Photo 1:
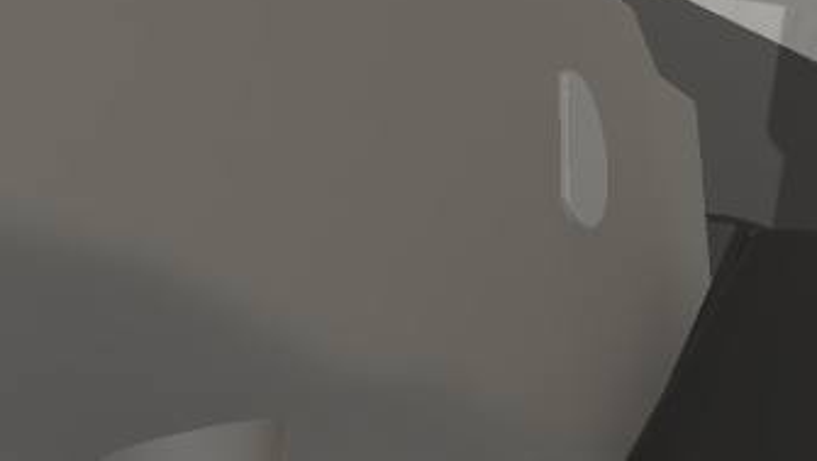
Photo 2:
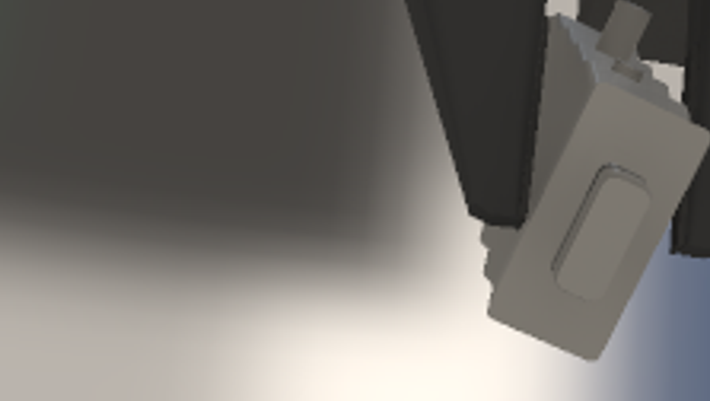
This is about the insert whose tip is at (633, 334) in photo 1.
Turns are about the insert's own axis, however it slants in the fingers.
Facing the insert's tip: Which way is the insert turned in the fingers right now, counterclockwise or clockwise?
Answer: clockwise
